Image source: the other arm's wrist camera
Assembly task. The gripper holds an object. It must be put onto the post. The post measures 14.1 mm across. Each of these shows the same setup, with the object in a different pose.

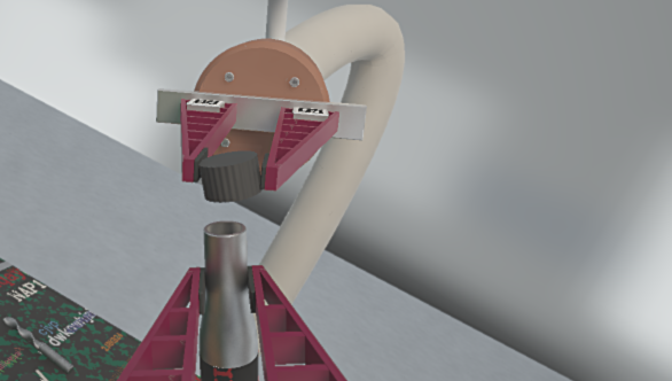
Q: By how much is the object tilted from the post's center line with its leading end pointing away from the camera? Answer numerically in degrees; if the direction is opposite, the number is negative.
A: -1
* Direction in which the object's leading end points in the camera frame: [0.17, 0.97, 0.20]

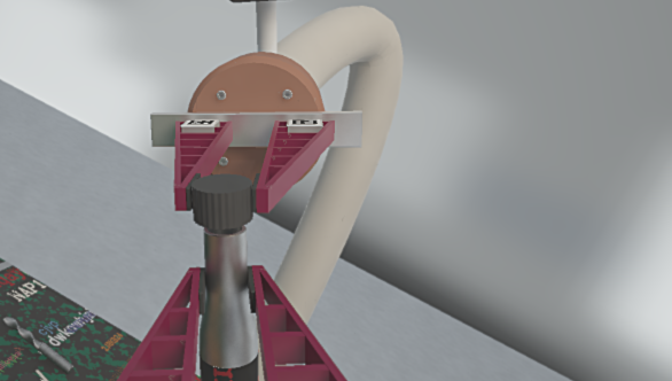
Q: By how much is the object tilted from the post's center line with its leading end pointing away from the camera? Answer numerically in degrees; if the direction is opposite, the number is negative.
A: 2
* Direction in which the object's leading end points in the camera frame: [0.03, 0.97, 0.25]

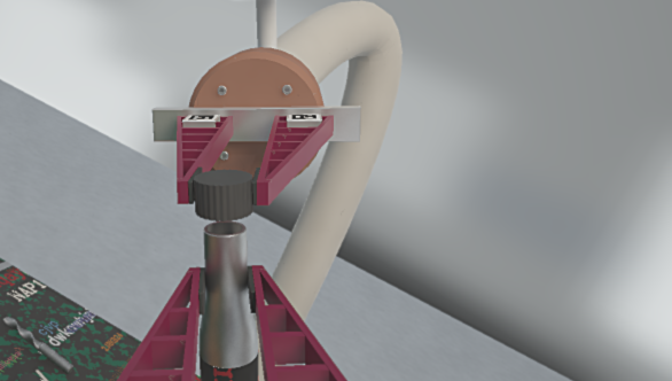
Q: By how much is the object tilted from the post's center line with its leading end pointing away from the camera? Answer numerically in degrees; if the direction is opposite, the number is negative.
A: 0
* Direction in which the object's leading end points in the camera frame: [0.03, 0.98, 0.21]

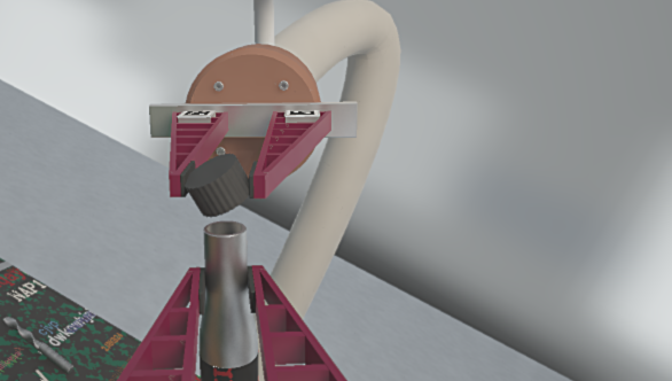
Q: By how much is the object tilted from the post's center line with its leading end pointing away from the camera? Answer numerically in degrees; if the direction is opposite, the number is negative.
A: 9
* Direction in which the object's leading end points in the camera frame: [0.47, 0.82, 0.32]

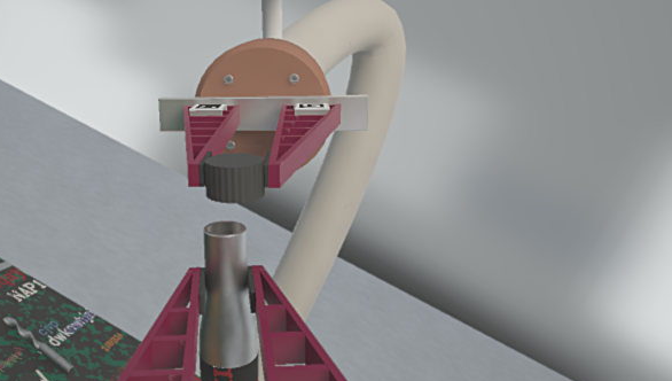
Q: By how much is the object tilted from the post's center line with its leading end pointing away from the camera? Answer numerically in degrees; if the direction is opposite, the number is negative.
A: 0
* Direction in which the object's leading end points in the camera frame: [0.03, 0.98, 0.21]

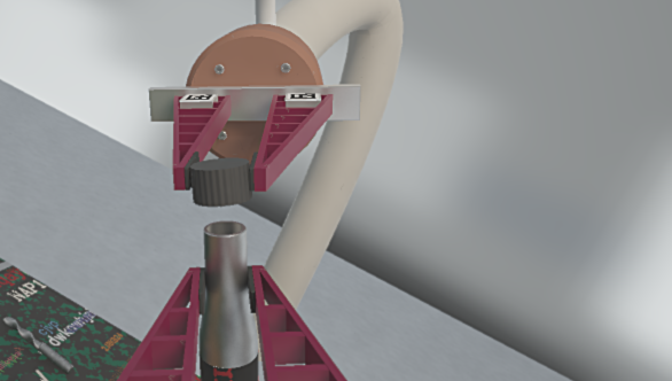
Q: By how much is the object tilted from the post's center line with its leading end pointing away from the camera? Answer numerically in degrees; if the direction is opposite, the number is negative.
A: -4
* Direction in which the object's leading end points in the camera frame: [0.09, 0.98, 0.15]

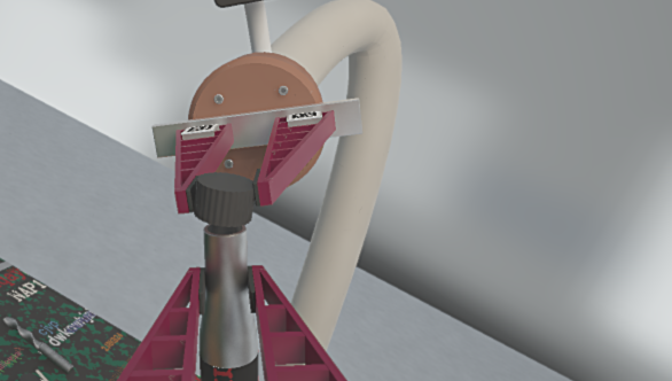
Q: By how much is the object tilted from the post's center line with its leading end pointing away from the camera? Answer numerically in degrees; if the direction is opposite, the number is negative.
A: 2
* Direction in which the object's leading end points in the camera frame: [-0.12, 0.96, 0.24]

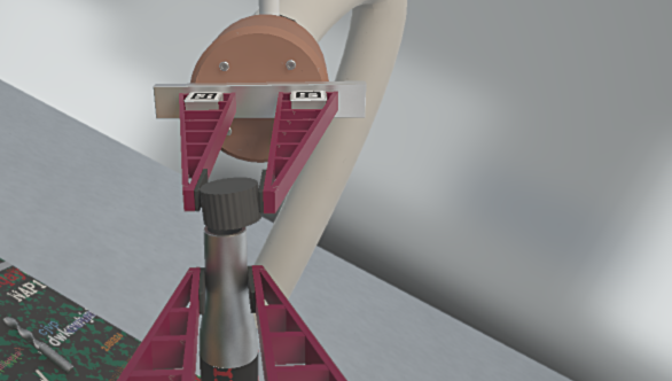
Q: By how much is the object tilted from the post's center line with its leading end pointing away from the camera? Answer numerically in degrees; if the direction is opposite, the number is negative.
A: -1
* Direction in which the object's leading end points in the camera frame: [0.12, 0.98, 0.19]
